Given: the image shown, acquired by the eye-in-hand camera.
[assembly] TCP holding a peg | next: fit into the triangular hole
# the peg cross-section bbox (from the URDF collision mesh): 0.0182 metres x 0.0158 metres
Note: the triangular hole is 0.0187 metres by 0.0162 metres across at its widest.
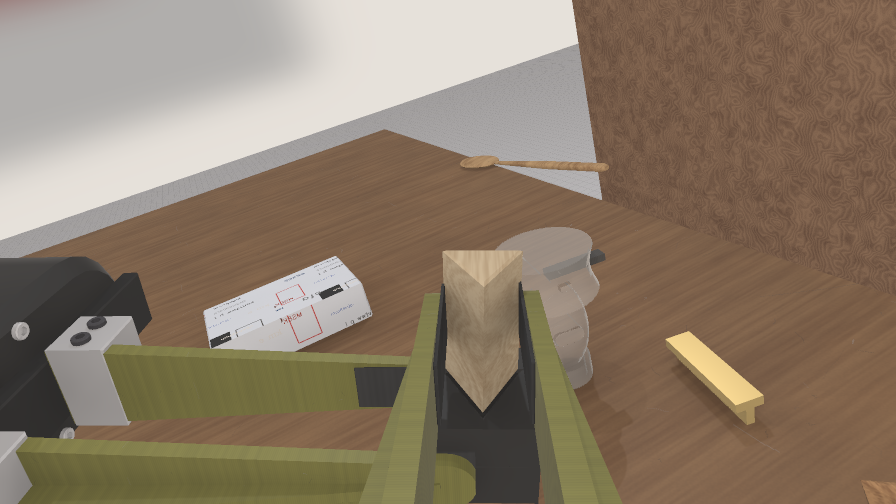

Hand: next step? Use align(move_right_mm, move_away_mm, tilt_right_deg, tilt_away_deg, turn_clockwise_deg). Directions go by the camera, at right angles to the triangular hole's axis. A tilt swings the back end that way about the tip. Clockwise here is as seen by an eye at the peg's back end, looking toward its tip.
align(0.0, 0.0, 0, 0, 0)
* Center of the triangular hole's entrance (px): (482, 384)
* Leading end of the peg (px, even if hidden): (481, 384)
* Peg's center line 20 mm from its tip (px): (482, 315)
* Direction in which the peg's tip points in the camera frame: [0.02, 0.89, 0.45]
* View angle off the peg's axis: 50°

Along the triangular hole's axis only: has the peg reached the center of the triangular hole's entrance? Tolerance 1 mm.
Yes
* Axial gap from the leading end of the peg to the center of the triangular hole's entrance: 0.000 m
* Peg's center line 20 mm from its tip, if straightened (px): (482, 315)
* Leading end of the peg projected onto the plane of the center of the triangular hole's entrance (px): (481, 384)
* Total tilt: 0°
